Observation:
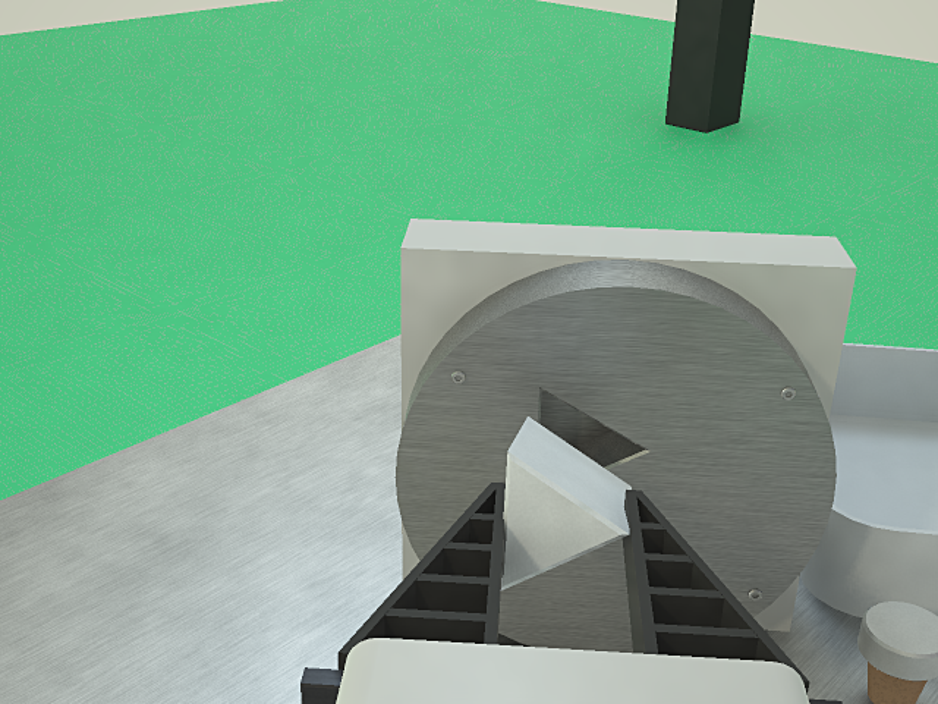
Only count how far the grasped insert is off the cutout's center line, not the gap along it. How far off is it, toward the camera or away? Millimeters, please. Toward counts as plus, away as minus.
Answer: +5.7 mm
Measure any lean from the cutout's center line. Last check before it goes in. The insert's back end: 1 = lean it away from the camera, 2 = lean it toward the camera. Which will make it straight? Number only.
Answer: 1
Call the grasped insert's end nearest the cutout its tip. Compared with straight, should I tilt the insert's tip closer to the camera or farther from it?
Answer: Closer to the camera.
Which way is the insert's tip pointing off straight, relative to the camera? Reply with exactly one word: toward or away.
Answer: away
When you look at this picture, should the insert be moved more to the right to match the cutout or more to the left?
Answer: right
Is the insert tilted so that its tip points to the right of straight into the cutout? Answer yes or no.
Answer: yes
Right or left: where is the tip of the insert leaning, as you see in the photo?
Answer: right
